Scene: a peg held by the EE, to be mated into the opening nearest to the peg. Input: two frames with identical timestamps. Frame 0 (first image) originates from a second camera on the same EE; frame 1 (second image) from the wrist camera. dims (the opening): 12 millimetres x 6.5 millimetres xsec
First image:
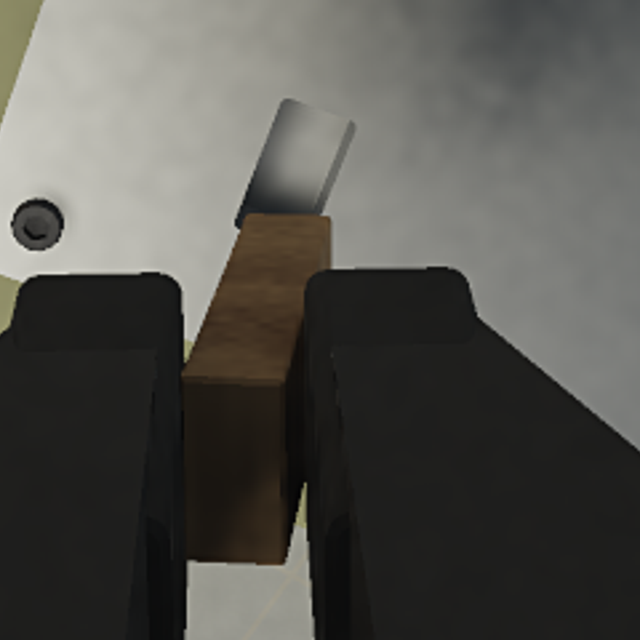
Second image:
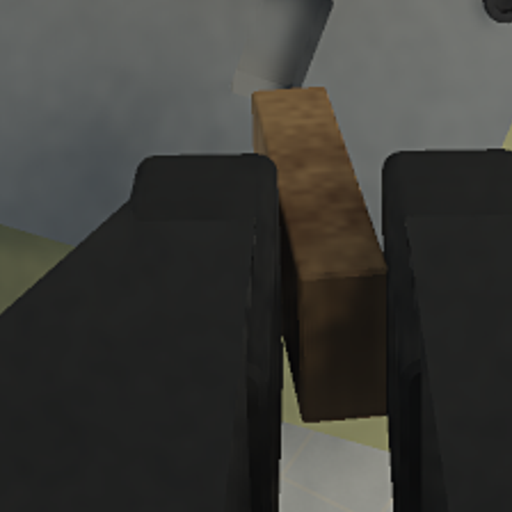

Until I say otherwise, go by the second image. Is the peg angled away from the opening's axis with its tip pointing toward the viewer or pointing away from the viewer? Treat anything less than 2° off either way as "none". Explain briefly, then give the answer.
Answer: If it were straight, the peg would be seen about 23° from end-on
It's seen about 26° from end-on
Its back end leans 26 - 23 = 3° away from the viewer, so its tip points toward the viewer
Answer: toward

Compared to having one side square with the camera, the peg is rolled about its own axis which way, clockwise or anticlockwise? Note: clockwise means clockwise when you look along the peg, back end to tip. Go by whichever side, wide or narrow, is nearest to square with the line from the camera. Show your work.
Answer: Across its tip, its midline runs from [253, 155] to [326, 149]
Square to the camera, that would run from [254, 162] to [325, 142]
So it's rolled about 13° clockwise
Answer: clockwise

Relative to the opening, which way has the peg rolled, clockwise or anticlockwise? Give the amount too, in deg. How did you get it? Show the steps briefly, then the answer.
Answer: Across its tip, its midline runs from [253, 155] to [326, 149]
Matched to the opening, that would run from [255, 142] to [324, 161]
So it's rolled about 21° anticlockwise
Answer: 21° anticlockwise

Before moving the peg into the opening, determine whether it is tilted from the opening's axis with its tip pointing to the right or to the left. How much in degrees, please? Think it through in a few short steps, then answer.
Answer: Tip at [290, 152]
30 mm back along its center line: [343, 341]
If it were straight, that would be at [304, 329]
The difference has a component of 37.9 px to the right
At about 14.89 px/mm, that's 37.9 / 14.89 = 2.5 mm
Its back end leans asin(2.5 / 30) = 5° that way, so its tip points to the left
Answer: 5° left

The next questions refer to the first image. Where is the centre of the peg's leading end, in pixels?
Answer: [289, 291]

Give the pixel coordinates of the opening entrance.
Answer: [294, 175]

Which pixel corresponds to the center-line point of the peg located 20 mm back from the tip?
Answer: [255, 400]

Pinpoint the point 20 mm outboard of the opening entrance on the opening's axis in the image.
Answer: [290, 263]

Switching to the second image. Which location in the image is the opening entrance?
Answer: [281, 45]

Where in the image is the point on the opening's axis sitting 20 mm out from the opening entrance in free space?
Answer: [287, 126]

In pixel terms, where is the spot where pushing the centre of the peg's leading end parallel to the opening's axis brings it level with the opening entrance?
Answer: [281, 45]

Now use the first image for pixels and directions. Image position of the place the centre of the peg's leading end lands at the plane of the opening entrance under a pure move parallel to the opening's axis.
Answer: [294, 175]
